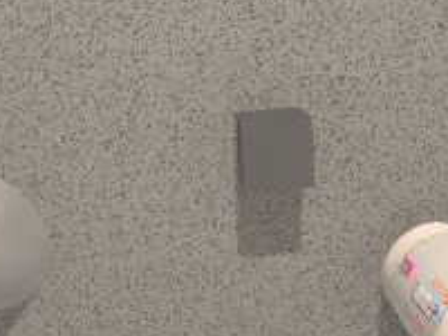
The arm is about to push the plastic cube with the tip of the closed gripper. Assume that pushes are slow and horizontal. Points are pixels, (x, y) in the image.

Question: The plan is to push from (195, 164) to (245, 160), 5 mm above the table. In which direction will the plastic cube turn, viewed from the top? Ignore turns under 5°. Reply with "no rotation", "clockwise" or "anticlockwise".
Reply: anticlockwise
